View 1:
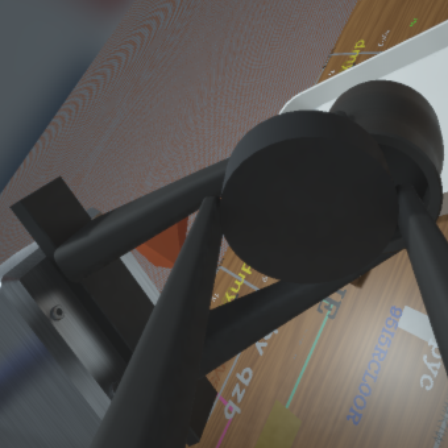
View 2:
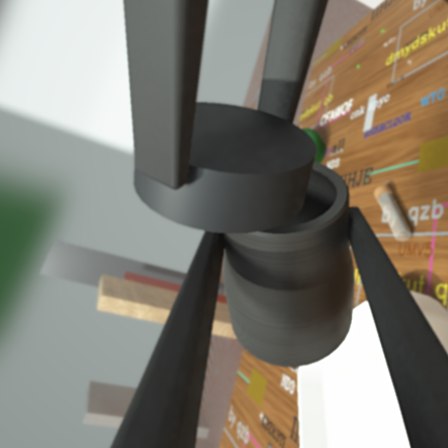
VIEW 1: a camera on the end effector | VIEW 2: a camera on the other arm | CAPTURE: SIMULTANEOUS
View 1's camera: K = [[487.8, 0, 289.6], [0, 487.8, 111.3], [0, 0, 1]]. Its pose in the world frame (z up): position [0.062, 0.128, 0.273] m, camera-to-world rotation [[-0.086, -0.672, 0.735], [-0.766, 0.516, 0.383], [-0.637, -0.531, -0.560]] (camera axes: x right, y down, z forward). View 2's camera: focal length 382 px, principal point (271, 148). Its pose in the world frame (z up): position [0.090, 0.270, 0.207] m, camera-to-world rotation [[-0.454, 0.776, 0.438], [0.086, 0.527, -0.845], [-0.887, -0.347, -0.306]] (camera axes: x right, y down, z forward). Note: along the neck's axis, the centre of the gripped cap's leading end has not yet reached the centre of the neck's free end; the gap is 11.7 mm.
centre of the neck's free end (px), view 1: (372, 195)
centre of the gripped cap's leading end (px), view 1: (306, 182)
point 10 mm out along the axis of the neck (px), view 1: (370, 211)
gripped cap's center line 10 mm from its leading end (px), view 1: (308, 204)
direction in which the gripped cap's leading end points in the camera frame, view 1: [-0.01, -0.43, 0.90]
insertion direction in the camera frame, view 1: [0.22, -0.28, 0.93]
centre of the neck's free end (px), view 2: (282, 190)
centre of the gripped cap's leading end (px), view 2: (222, 182)
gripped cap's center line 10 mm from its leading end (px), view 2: (227, 149)
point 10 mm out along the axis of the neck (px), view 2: (281, 163)
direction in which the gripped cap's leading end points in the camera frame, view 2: [-0.18, 0.90, 0.39]
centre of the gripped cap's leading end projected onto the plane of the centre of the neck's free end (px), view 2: (227, 216)
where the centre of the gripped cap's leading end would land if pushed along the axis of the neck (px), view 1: (314, 166)
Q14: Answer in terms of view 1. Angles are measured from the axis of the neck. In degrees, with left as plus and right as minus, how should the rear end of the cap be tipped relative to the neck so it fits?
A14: +15°
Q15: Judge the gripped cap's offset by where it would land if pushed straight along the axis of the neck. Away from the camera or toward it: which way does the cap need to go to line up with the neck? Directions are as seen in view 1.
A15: away
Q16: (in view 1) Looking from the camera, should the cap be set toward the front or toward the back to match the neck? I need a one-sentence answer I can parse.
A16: It should be set toward the back.
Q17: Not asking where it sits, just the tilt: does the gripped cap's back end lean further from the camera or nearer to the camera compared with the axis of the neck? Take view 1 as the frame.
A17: further
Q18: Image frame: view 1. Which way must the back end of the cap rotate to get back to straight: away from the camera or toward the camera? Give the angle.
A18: Toward the camera, 6°
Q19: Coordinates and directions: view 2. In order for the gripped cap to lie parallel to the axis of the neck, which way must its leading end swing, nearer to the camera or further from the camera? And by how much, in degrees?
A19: 5° further
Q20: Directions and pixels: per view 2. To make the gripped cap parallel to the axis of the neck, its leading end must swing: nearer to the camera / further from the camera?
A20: further
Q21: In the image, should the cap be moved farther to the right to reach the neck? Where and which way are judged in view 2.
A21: Yes
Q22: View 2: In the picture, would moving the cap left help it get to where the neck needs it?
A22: No
